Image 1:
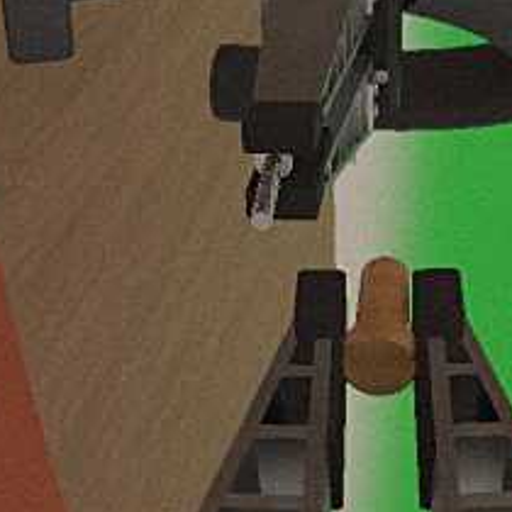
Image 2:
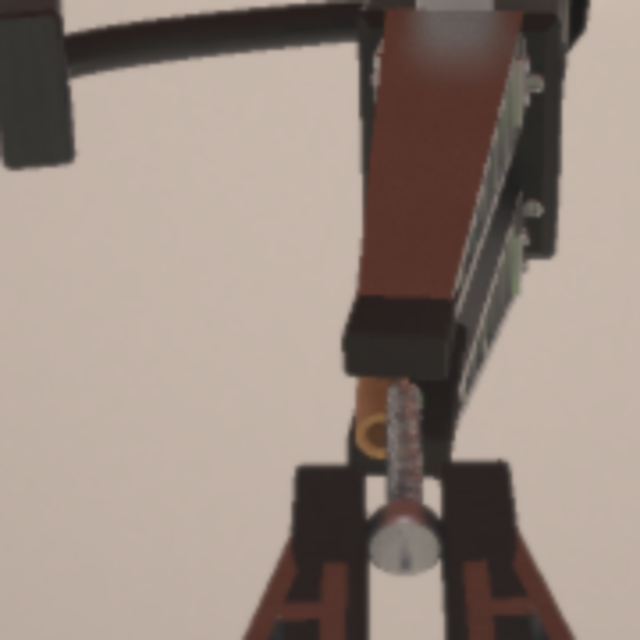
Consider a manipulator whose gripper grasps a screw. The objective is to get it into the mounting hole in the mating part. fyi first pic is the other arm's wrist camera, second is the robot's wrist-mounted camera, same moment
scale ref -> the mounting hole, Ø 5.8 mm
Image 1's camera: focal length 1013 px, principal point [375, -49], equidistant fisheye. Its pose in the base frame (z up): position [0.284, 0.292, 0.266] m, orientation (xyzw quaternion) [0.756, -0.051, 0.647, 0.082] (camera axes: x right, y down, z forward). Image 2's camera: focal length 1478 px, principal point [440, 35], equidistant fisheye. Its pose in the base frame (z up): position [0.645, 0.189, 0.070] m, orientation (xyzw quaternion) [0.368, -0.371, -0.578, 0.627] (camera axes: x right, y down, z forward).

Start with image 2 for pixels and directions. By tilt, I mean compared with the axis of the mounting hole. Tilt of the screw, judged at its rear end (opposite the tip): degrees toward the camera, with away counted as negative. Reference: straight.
3°
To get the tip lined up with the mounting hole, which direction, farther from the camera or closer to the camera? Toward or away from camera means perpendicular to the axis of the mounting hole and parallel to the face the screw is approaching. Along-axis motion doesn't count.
farther
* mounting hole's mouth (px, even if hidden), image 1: [385, 277]
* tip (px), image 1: [260, 222]
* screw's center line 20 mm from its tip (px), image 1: [269, 184]
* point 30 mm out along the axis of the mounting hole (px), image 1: [390, 209]
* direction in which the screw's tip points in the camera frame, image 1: [0.00, 0.22, -0.98]
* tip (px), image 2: [403, 395]
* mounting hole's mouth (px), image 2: [383, 436]
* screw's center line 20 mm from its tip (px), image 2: [404, 473]
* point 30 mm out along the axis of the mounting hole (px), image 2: [383, 548]
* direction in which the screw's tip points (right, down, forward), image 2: [-0.02, -0.30, 0.95]
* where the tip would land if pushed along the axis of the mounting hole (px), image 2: [401, 291]
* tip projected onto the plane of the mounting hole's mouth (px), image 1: [238, 289]
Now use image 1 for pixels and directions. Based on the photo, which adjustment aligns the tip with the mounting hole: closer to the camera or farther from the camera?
closer
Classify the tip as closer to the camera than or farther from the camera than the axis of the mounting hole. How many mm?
9 mm farther
